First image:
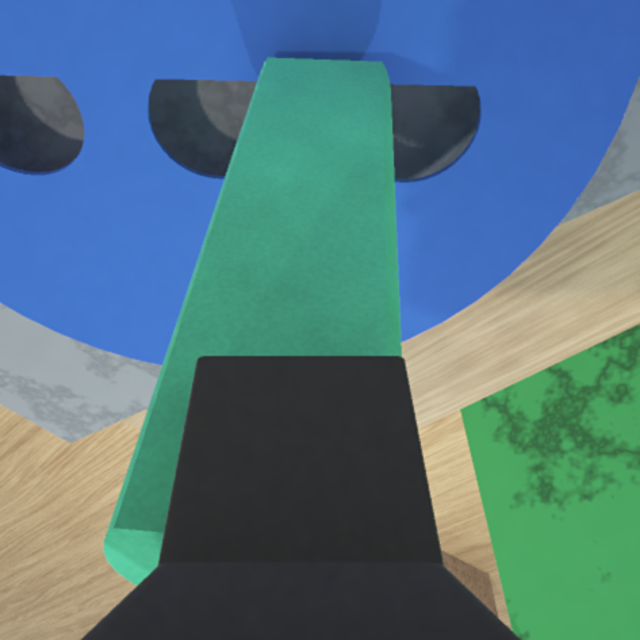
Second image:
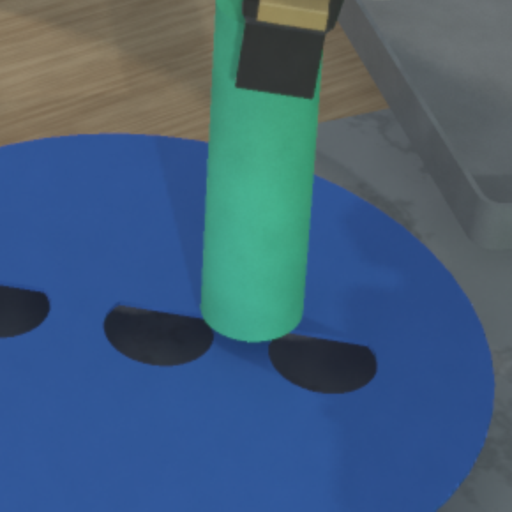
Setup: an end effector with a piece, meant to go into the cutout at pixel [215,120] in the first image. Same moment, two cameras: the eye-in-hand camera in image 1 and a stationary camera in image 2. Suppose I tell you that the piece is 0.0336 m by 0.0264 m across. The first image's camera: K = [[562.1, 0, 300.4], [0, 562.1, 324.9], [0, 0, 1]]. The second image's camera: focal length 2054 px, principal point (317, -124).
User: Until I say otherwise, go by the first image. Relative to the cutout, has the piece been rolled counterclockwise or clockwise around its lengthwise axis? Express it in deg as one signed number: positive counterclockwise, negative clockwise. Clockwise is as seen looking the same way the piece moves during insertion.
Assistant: 1.3
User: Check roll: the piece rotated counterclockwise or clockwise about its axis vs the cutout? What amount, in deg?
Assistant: 1.3 deg counterclockwise
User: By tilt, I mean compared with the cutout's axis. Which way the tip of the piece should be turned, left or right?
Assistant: It should be turned to the left.
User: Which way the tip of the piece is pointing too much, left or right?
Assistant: It points too much to the right.
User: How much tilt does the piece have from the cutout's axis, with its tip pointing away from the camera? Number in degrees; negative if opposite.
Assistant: -1.1
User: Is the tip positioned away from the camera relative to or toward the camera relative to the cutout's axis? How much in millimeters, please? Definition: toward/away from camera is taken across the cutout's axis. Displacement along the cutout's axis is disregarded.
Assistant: 12.7 mm toward
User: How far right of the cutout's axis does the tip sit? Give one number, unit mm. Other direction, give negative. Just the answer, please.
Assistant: 27.5
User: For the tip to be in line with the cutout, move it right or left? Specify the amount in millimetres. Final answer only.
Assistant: 27.5 mm left
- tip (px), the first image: (323, 98)
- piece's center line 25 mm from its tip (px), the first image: (316, 149)
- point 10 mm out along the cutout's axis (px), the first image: (211, 138)
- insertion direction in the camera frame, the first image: [0.00, -0.72, 0.69]
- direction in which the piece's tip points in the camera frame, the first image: [0.09, -0.73, 0.68]
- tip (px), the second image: (251, 308)
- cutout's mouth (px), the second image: (159, 328)
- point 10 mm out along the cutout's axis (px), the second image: (162, 304)
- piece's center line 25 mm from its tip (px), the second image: (255, 246)
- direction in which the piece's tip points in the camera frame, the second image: [-0.06, 0.89, 0.45]
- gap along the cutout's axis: 6.8 mm
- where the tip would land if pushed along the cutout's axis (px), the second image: (249, 324)
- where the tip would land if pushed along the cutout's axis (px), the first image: (322, 87)
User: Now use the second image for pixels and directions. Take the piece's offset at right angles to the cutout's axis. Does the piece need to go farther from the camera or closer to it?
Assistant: Closer to the camera, by 9.6 mm.
